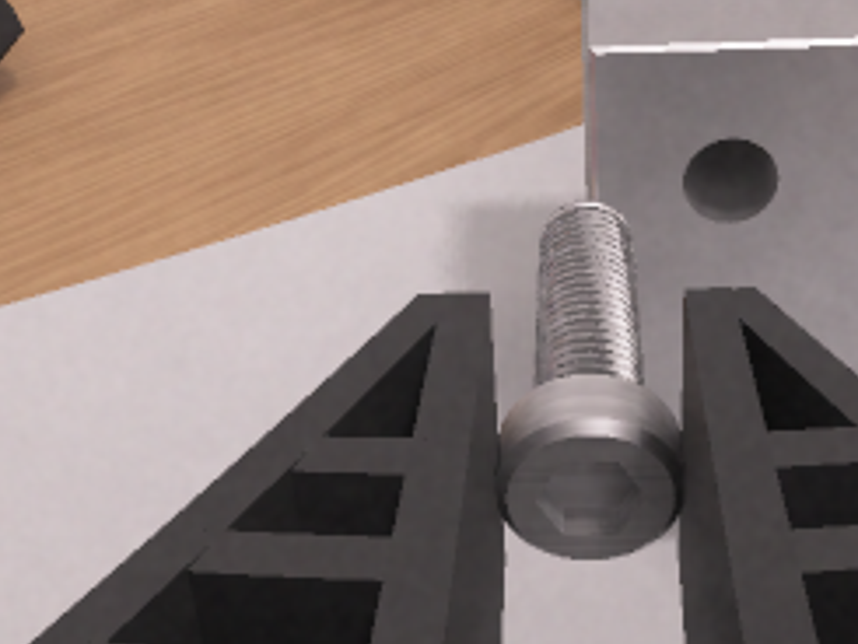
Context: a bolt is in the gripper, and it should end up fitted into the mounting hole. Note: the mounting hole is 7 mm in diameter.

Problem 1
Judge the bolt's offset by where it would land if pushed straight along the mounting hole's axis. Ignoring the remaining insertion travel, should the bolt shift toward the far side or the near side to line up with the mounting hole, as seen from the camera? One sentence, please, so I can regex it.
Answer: It should shift toward the far side.

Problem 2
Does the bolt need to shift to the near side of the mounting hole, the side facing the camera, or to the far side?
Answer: far

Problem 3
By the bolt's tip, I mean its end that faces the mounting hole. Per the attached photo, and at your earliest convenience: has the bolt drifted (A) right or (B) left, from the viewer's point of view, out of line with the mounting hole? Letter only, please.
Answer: B

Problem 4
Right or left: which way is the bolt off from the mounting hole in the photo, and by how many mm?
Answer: Left, 10.2 mm

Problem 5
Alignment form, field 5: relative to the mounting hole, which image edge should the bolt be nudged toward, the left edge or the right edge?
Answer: Right edge
